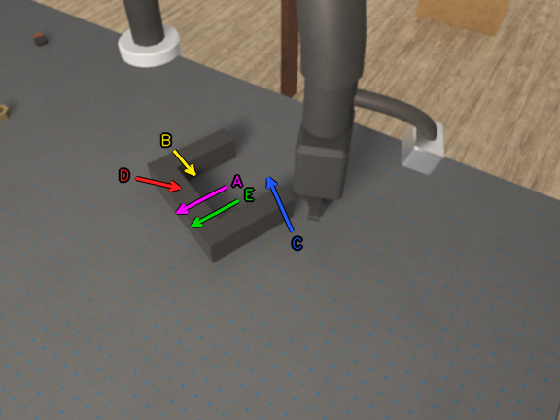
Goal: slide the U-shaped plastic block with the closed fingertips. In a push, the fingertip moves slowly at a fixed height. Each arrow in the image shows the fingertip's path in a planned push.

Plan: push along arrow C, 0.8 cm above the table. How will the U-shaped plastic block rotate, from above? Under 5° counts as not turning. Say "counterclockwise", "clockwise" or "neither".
counterclockwise
